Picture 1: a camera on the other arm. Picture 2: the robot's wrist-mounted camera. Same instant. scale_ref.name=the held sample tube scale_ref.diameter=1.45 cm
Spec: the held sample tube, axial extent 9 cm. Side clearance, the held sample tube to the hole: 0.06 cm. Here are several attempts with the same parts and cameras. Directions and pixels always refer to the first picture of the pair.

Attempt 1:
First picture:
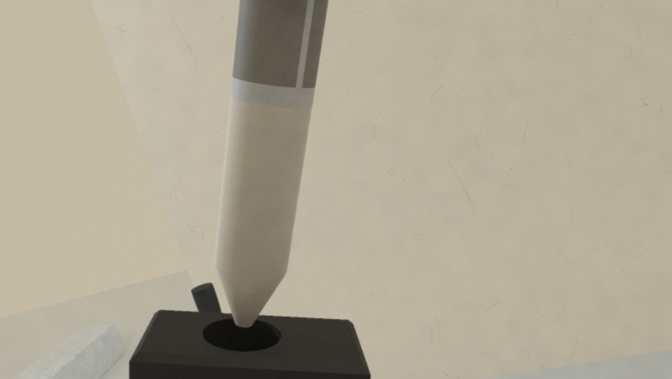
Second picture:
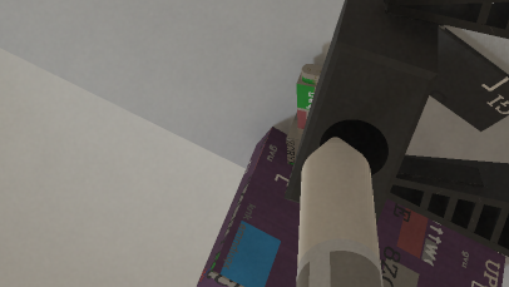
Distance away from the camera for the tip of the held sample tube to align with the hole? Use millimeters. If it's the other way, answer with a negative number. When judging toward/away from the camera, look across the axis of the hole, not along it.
-4
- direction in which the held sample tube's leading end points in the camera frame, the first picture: [-0.11, 0.93, 0.36]

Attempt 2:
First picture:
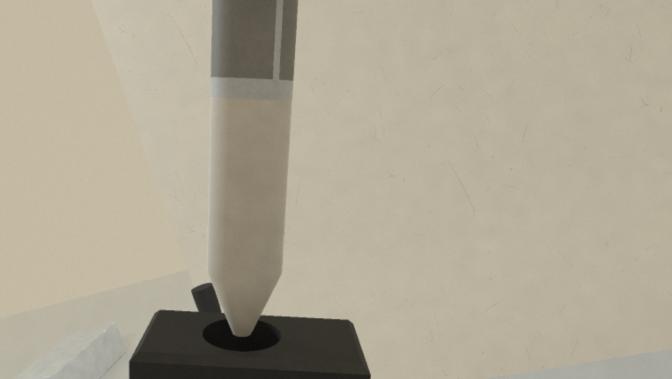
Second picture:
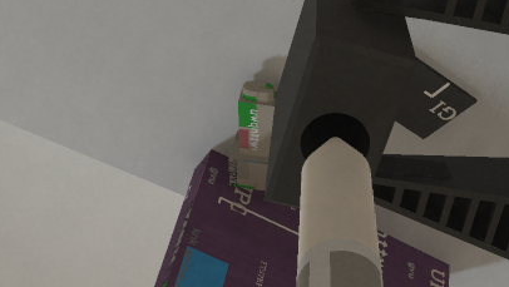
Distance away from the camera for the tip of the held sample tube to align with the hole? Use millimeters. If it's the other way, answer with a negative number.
0
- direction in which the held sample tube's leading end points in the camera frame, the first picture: [-0.04, 0.97, 0.26]

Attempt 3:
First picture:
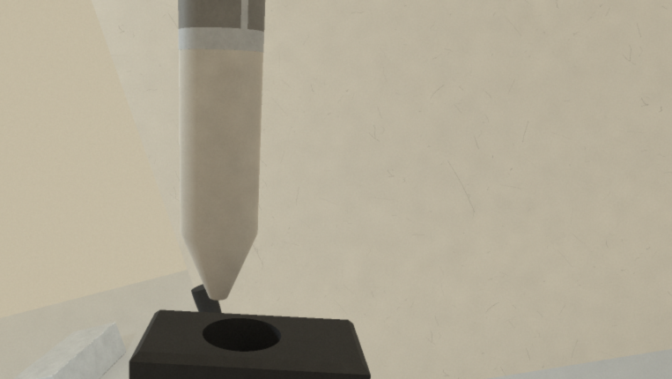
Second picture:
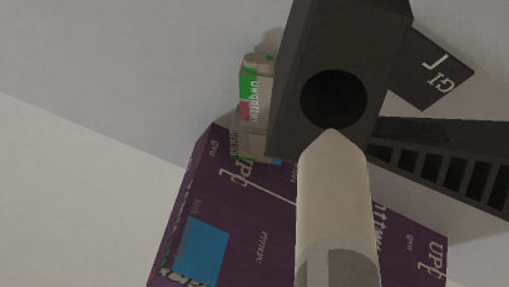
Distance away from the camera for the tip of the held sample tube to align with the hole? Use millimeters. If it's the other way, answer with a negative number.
0
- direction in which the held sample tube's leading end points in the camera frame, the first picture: [-0.03, 0.96, 0.27]

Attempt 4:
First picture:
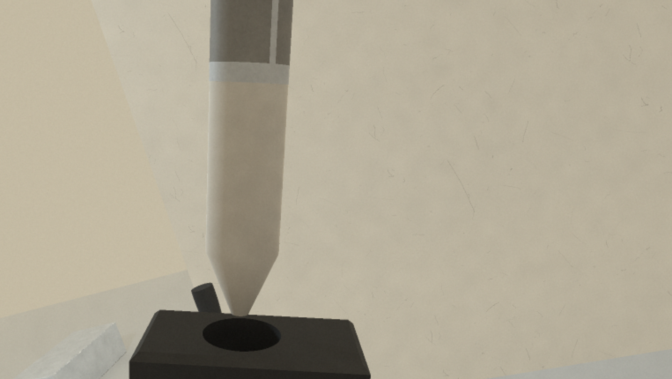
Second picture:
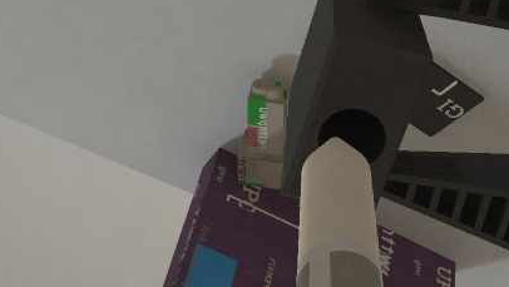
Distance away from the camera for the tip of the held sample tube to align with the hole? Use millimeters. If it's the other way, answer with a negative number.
-4
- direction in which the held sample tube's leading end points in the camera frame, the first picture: [-0.04, 0.97, 0.26]

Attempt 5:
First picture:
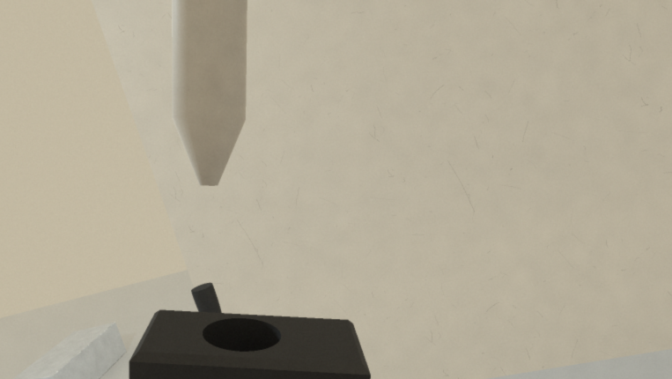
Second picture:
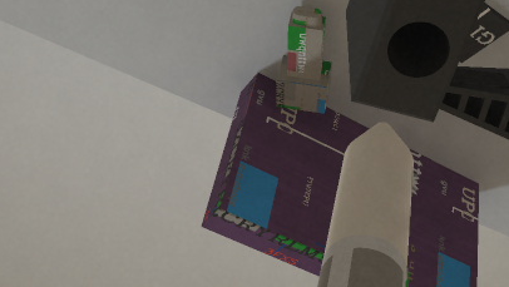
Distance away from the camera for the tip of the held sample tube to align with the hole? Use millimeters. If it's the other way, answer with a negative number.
-9
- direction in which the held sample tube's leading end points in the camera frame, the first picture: [-0.02, 0.99, 0.13]

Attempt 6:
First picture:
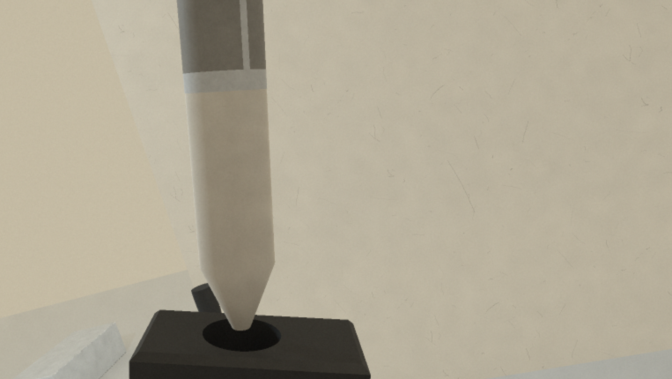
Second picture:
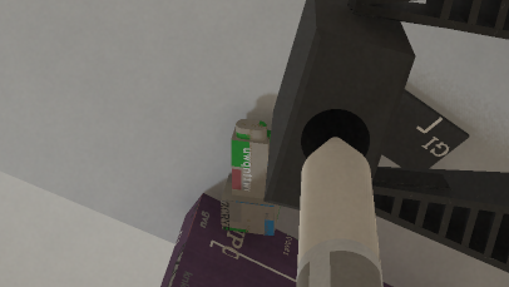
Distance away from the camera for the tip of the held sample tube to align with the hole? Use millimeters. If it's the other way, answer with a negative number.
0
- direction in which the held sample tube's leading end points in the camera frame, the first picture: [0.06, 0.96, 0.26]
